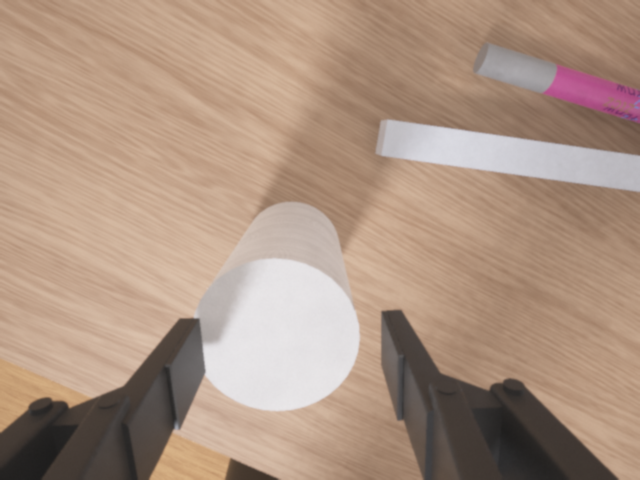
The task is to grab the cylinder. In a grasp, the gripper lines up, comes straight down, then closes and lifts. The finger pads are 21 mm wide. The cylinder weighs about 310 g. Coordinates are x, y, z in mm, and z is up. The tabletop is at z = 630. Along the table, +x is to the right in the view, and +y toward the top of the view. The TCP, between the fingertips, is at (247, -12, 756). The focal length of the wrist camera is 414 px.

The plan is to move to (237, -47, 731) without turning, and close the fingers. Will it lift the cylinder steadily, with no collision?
No

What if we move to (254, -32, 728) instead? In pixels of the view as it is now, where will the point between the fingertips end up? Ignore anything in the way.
(312, 353)

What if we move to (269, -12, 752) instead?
(354, 336)
